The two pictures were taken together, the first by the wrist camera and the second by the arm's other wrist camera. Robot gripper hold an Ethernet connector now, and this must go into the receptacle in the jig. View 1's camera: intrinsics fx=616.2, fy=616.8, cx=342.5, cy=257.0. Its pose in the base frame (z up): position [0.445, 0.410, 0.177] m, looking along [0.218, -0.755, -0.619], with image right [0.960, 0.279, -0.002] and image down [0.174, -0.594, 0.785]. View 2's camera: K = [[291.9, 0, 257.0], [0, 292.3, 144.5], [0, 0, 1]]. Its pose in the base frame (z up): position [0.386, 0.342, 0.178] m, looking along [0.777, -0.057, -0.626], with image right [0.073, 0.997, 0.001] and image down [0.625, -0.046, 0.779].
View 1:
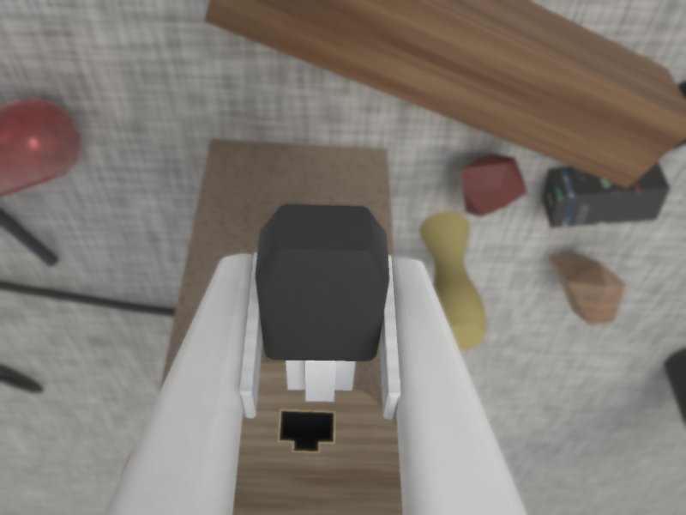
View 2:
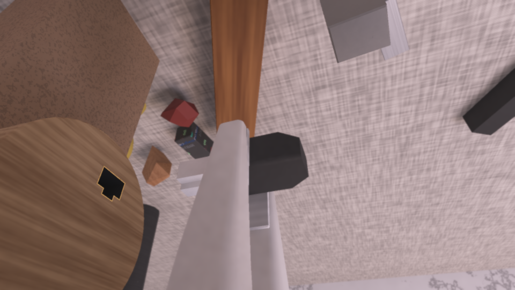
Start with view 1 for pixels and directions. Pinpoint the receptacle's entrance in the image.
(307, 426)
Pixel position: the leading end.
(320, 374)
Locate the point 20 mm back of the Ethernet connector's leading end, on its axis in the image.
(321, 315)
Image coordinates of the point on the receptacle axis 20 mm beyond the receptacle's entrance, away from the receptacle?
(310, 385)
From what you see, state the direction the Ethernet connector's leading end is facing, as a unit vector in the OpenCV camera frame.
[-0.04, 0.62, 0.79]
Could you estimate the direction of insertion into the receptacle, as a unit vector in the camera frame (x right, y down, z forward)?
[-0.07, 0.62, 0.78]
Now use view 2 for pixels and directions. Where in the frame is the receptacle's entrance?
(111, 183)
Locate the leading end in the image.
(185, 179)
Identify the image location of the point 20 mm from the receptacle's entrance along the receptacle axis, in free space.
(159, 175)
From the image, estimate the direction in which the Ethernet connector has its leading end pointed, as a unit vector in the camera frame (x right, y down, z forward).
[-0.95, 0.19, 0.24]
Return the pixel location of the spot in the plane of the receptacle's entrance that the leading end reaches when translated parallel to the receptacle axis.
(112, 191)
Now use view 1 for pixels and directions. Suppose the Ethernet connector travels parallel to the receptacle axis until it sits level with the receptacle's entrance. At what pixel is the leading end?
(314, 437)
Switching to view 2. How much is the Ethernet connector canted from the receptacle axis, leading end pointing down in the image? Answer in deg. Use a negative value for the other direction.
1
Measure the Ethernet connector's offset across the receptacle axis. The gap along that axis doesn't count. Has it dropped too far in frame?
Yes
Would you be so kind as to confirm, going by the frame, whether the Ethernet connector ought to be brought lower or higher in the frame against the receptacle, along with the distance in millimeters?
Higher, 2.9 mm
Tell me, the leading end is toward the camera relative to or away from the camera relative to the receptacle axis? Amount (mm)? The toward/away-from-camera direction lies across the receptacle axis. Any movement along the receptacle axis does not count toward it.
toward, 0.1 mm
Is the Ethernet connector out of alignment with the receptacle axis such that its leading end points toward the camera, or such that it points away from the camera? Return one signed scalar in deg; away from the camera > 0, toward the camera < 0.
2
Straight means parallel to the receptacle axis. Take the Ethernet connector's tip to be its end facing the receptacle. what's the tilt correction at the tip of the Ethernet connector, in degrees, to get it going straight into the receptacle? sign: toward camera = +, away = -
+2°
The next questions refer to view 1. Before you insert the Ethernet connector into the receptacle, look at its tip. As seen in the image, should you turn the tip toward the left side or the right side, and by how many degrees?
The left side, 2 degrees
